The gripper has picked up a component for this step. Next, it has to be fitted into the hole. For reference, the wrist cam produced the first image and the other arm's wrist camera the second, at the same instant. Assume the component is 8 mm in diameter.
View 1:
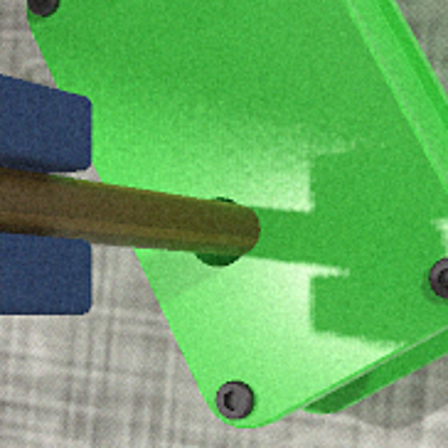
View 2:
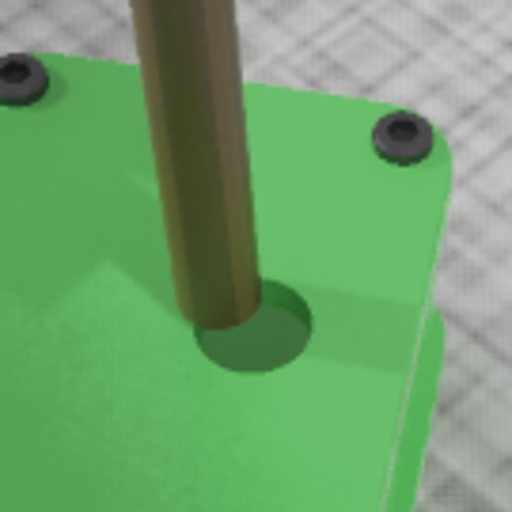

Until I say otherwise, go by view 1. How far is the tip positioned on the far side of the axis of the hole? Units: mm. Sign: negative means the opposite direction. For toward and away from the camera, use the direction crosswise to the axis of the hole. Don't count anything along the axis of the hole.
-3.9
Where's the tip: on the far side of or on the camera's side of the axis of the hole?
Camera's side
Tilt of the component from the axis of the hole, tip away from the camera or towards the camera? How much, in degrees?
0.0°
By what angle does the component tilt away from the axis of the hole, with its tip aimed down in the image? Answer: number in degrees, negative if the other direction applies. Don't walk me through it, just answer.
0.0
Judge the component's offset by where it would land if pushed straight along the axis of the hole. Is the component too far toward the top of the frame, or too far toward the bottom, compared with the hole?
Too far toward the top
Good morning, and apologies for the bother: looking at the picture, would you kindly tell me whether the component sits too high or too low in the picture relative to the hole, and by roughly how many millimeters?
Too high, by 0.7 mm
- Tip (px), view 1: (237, 230)
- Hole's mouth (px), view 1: (218, 232)
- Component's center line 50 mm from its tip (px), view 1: (53, 208)
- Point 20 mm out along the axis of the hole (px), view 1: (155, 225)
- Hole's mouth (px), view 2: (253, 325)
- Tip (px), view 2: (218, 294)
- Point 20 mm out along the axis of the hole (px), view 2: (239, 186)
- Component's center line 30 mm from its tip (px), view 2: (191, 69)
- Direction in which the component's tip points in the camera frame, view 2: [-0.07, 0.55, 0.83]
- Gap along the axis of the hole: 1.5 mm
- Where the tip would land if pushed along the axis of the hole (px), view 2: (220, 304)
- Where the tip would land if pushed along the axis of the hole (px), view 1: (241, 230)
